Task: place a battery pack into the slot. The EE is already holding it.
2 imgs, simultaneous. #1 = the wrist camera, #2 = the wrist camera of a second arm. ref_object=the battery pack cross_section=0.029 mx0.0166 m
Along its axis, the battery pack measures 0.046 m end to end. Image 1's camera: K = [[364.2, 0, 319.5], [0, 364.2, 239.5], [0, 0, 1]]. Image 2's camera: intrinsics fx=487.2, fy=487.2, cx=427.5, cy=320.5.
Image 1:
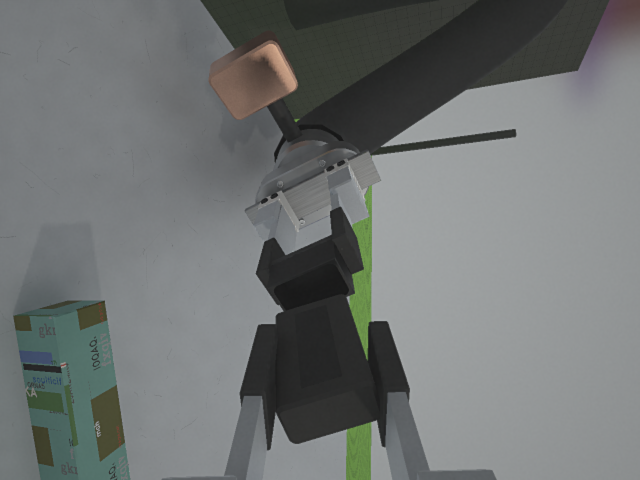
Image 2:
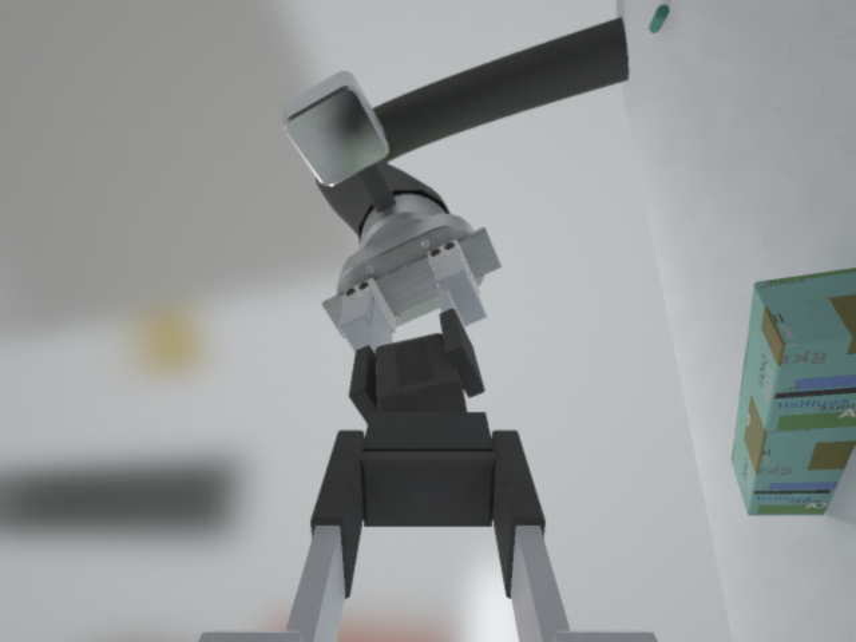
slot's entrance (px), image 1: x=311, y=290
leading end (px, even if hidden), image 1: x=315, y=318
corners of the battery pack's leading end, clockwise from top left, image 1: x=277, y=314, x=342, y=294, x=351, y=322, x=288, y=341
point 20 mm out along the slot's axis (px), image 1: x=310, y=320
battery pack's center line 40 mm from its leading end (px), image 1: x=328, y=399
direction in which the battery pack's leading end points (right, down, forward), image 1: [-0.11, -0.41, 0.90]
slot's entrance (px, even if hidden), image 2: x=428, y=442
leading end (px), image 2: x=423, y=412
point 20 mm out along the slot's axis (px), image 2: x=428, y=407
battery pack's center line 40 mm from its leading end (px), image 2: x=413, y=362
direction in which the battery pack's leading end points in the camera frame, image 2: [0.11, 0.34, -0.93]
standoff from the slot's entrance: 18.7 mm
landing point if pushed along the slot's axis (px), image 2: x=423, y=444
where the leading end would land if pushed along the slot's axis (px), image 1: x=315, y=291
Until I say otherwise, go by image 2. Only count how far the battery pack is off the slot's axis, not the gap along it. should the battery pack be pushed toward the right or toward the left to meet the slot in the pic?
toward the right
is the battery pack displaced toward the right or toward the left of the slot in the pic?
toward the left
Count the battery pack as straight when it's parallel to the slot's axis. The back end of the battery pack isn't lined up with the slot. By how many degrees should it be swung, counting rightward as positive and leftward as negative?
+7°
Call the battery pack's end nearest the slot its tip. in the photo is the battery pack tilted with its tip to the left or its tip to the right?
right
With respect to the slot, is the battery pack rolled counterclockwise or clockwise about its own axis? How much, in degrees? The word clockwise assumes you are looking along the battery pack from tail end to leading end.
clockwise, 11°
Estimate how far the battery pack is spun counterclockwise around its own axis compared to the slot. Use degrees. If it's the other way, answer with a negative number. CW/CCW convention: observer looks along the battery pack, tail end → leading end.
-11
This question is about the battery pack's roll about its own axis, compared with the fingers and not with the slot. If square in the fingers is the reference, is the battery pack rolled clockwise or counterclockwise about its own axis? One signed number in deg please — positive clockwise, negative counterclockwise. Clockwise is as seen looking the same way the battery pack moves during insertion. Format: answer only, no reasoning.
-14
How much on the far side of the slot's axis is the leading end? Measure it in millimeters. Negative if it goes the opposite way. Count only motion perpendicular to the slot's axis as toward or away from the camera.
0.9
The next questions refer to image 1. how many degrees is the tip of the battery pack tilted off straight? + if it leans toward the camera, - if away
-3°
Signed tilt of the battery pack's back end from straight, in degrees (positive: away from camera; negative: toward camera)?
-3°
